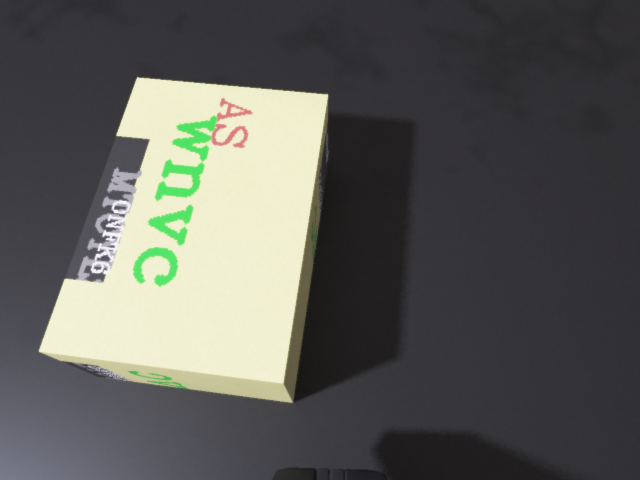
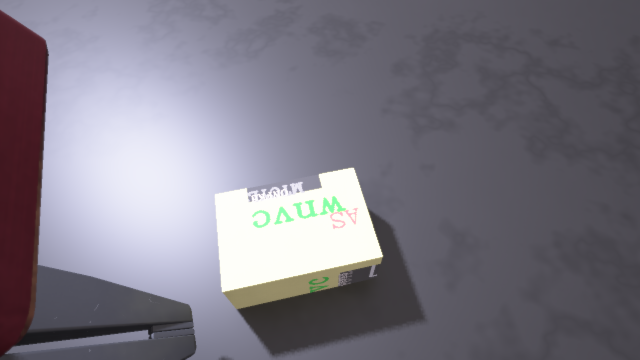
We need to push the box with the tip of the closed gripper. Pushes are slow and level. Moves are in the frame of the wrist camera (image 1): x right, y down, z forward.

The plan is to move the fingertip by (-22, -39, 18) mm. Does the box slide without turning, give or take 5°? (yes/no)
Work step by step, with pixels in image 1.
The push goes from (330, 475) to (225, 260).
In image 1, it goes mostly up.
The center of mass is at (213, 235). Projected to the push's height, it's at (205, 221).
The push's line passes through the center of mass.
Pushing up, through the center of mass, slides it with almost no turn.
Answer: yes

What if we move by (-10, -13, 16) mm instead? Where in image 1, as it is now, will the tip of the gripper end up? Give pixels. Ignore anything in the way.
(283, 379)

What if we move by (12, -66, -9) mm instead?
(406, 100)

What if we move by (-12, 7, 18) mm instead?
(271, 468)

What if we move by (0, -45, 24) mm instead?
(328, 231)
